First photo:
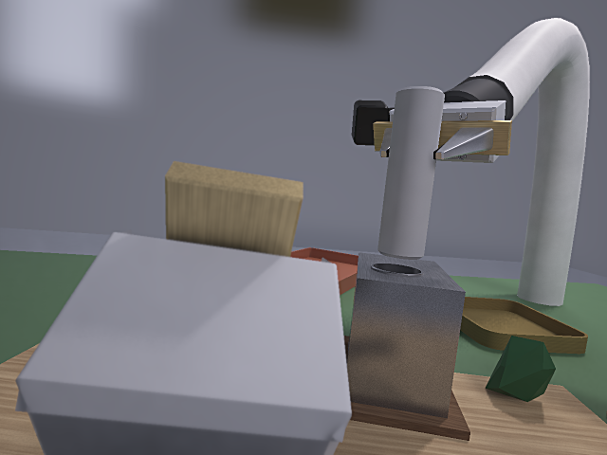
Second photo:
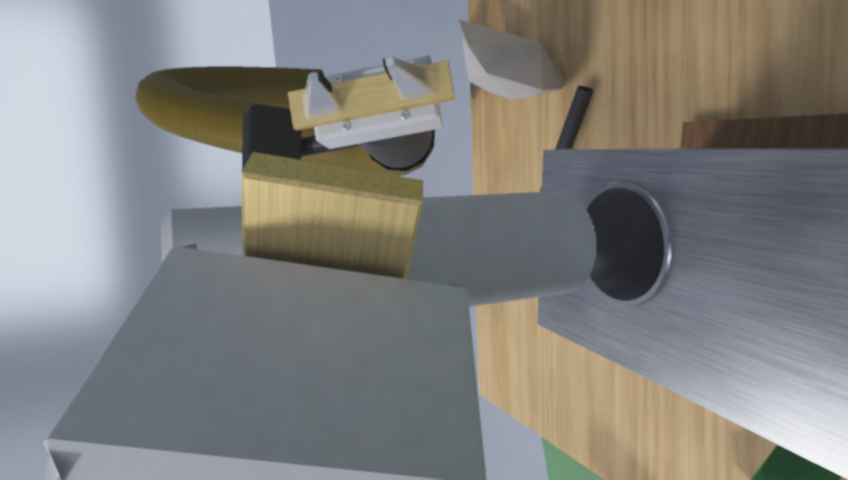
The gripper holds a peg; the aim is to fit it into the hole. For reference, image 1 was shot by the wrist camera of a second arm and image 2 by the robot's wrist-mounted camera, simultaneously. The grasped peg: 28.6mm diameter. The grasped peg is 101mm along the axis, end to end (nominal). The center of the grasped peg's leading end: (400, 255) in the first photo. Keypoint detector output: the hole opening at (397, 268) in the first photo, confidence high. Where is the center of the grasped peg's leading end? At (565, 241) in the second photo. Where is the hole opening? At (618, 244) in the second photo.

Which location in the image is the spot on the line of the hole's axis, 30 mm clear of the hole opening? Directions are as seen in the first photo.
(402, 223)
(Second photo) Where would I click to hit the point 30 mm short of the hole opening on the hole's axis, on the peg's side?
(525, 253)
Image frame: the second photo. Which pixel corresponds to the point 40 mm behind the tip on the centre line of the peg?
(437, 253)
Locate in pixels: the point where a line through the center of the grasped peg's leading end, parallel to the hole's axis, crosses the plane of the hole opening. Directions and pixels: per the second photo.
(594, 238)
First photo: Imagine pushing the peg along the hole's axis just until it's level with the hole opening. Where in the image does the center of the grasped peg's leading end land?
(398, 271)
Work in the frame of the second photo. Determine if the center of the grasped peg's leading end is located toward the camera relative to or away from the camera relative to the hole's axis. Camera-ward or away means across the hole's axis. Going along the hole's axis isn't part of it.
Away
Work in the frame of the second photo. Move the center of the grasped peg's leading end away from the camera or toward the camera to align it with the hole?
Toward
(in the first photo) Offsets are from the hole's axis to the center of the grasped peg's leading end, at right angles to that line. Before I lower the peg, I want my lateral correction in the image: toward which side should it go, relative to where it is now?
The left.
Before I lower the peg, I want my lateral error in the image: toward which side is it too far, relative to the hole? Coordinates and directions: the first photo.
The right.
